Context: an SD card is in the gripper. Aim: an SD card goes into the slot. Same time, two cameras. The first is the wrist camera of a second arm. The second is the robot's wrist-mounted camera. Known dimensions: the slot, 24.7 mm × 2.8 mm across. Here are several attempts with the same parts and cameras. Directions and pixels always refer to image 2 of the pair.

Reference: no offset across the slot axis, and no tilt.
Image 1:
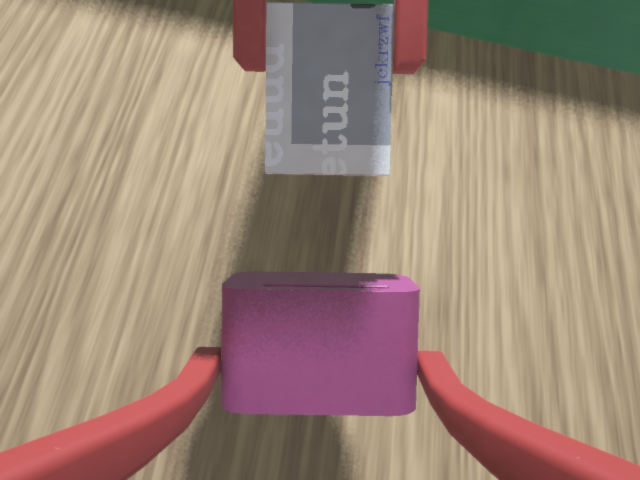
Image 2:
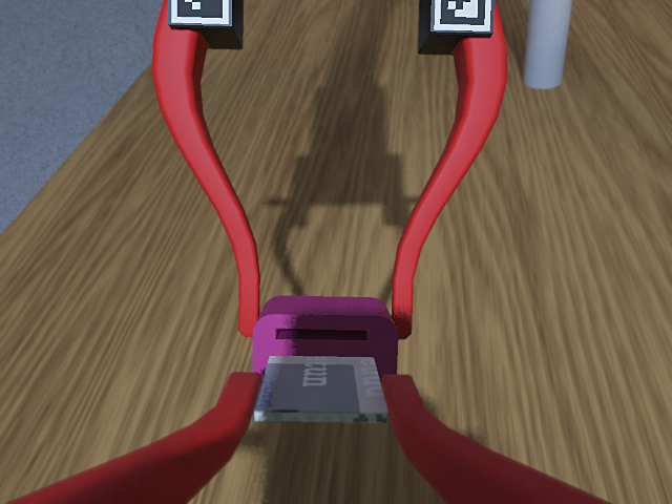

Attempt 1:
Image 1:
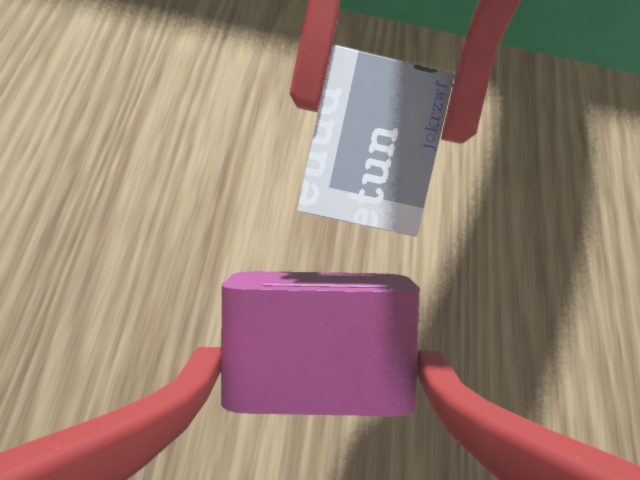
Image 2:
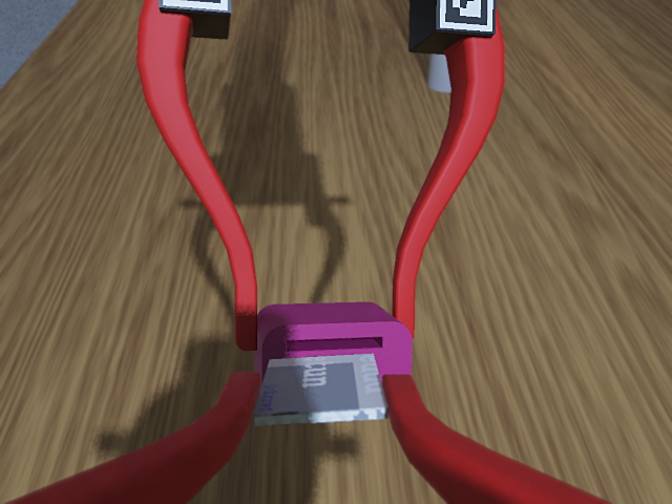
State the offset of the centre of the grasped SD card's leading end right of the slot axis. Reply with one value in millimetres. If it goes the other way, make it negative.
-6

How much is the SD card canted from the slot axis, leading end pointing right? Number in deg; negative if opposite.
11

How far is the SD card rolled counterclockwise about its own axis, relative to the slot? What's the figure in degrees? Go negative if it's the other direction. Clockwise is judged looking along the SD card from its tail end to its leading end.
4

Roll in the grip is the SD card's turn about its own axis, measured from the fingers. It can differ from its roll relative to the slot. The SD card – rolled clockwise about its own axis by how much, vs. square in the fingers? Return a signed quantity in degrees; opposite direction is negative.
-4

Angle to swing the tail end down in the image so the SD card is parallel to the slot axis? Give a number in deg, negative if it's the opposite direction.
0
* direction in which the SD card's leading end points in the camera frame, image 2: [-0.02, -0.13, 0.99]
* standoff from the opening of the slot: 12 mm

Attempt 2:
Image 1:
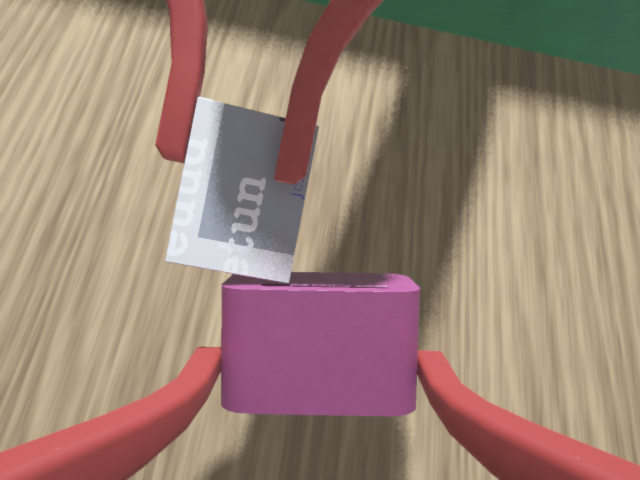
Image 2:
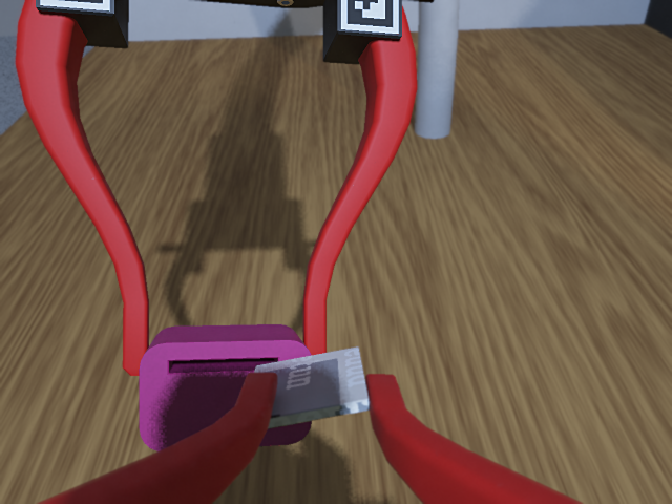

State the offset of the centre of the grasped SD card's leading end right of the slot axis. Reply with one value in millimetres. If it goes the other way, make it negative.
19

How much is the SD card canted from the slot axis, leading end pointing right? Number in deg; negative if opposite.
10

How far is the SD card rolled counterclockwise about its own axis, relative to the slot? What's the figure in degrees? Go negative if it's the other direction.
12

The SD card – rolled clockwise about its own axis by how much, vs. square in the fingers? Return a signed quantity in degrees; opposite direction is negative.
-12

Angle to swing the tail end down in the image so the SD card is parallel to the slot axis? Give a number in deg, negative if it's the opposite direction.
-6
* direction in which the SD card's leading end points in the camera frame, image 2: [-0.02, -0.13, 0.99]
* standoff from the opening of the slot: 2 mm

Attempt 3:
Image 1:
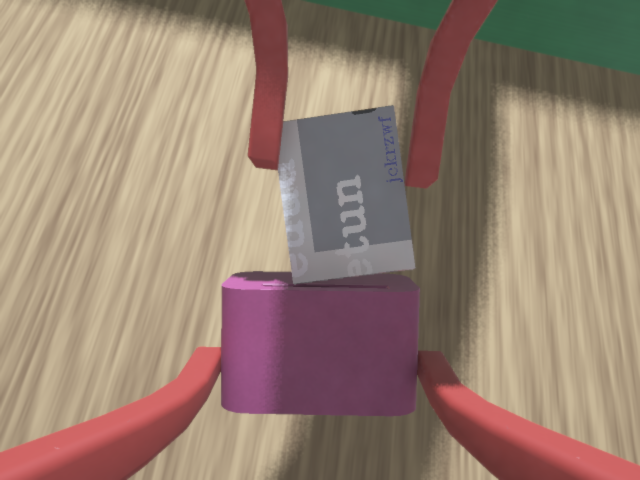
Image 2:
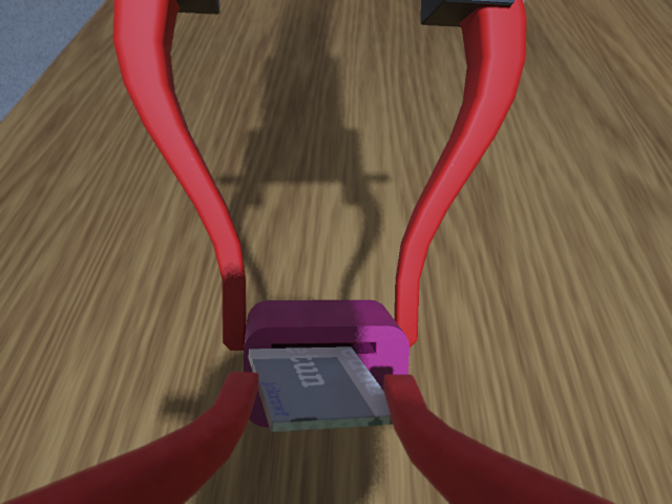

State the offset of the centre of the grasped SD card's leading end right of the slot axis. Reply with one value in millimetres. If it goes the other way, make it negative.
-5

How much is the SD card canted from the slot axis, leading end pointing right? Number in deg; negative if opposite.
-7

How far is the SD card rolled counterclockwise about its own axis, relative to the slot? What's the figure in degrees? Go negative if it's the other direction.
-3

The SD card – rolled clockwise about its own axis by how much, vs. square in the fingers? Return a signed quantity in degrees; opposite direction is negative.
4

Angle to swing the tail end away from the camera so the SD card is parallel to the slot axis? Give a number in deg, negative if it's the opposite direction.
-6
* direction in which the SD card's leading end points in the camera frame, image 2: [-0.27, -0.24, 0.93]
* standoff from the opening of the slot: 2 mm

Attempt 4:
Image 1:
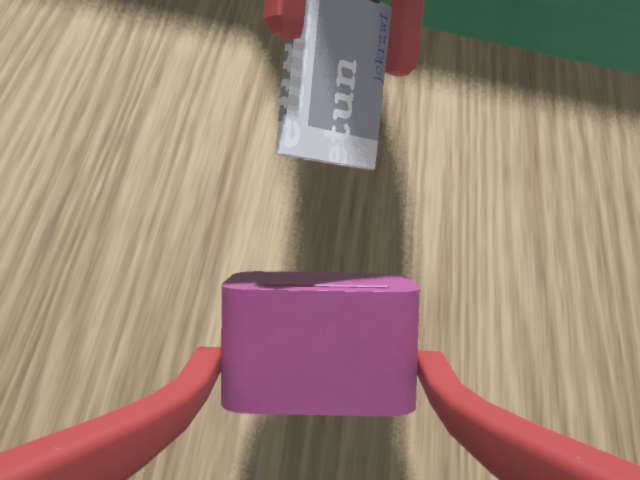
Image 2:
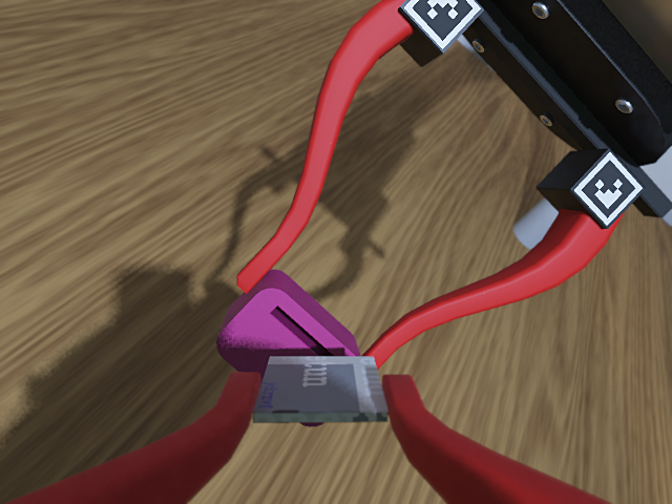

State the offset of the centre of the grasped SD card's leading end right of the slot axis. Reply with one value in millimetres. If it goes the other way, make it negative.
3

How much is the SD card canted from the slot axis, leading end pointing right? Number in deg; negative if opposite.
3

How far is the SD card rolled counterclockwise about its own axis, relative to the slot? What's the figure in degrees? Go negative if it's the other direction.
44

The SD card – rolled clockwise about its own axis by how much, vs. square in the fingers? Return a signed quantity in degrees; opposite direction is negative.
-1

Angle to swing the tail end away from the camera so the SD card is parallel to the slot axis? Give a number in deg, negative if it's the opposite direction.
3
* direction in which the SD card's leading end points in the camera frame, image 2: [-0.02, -0.13, 0.99]
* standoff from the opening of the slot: 24 mm

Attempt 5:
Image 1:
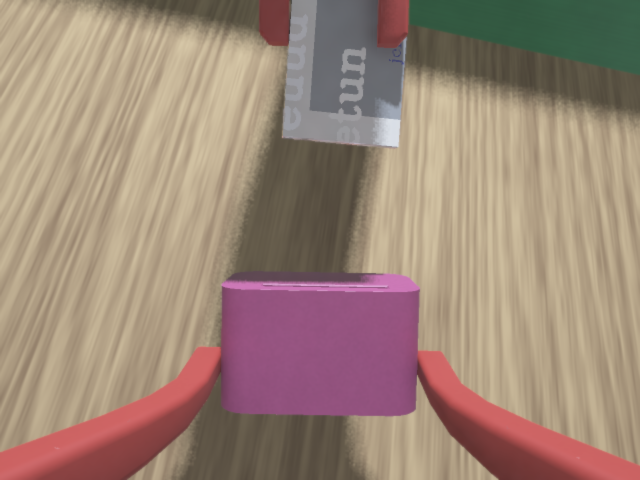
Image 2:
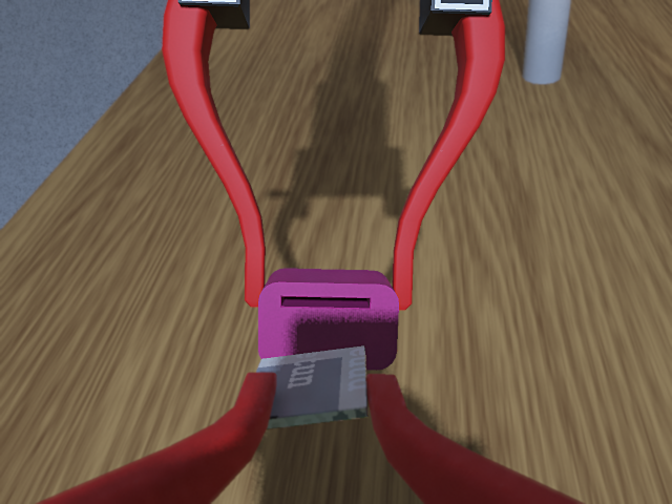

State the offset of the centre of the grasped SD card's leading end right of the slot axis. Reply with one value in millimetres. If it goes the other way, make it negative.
-3

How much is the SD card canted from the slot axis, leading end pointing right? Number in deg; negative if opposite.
3

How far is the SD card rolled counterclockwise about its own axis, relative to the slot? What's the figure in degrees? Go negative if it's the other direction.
10

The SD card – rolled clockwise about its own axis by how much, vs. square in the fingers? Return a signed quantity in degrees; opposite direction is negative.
-10

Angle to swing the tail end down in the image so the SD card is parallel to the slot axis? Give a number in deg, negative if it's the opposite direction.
-3
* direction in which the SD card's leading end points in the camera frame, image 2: [0.04, -0.18, 0.98]
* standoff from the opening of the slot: 29 mm
